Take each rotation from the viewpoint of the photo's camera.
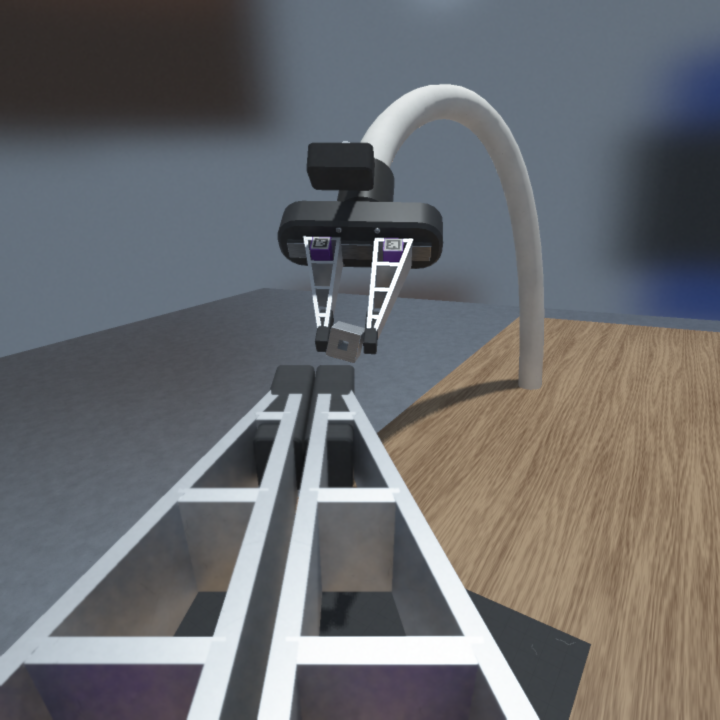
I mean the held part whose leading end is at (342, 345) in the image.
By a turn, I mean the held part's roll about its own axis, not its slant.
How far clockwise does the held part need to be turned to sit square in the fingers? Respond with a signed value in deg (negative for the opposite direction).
-11
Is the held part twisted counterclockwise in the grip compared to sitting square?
No
